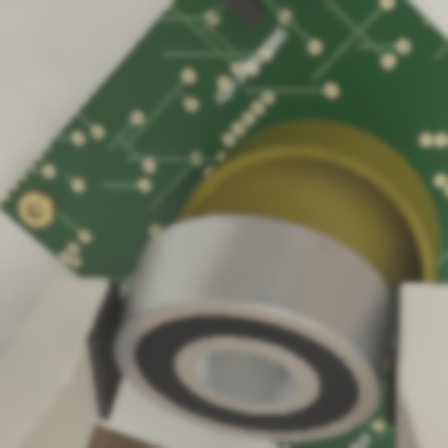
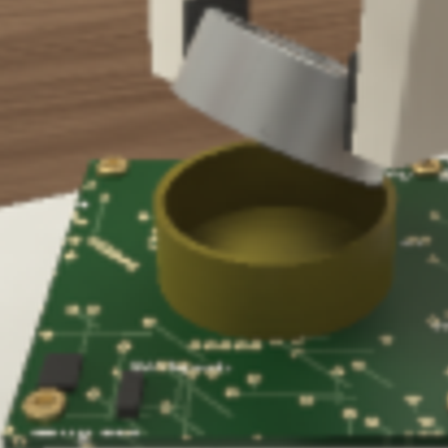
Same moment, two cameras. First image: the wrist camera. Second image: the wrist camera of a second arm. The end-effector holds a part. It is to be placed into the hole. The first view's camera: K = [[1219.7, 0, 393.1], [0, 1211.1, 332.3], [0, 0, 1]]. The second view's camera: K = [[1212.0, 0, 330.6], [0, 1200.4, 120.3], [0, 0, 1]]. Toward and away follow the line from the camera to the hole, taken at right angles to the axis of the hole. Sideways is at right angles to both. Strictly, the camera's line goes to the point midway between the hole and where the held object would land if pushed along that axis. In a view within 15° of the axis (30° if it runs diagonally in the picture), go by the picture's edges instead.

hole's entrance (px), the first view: (301, 274)
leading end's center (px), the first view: (265, 296)
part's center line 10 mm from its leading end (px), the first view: (252, 354)
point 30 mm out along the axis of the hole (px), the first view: (264, 357)
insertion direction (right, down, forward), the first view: [0.10, -0.41, 0.90]
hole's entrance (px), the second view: (275, 196)
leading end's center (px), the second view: (277, 133)
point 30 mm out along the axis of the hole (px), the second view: (273, 36)
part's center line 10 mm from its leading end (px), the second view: (303, 77)
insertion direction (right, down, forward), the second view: [-0.01, 0.88, 0.47]
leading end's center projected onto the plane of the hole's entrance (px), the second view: (278, 207)
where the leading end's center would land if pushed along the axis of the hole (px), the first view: (283, 261)
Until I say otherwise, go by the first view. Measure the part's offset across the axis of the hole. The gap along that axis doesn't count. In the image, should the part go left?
No
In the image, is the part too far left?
Yes
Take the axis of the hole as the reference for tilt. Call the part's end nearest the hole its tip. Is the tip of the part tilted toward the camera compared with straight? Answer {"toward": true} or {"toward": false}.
{"toward": true}
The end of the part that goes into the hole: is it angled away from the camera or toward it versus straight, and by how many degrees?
Toward the camera, 31°
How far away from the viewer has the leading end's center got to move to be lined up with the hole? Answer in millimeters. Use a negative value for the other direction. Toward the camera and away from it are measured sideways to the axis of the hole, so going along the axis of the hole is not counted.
+0.7
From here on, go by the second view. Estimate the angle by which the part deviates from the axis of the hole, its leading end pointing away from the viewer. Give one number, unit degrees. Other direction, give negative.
-21
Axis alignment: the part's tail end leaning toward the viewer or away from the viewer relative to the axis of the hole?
away
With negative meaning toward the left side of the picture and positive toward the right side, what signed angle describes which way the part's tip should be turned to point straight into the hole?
+25°
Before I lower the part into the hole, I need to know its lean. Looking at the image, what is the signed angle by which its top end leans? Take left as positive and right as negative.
-25°
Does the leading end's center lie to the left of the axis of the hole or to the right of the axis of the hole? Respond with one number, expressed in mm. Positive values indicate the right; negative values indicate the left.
+0.4
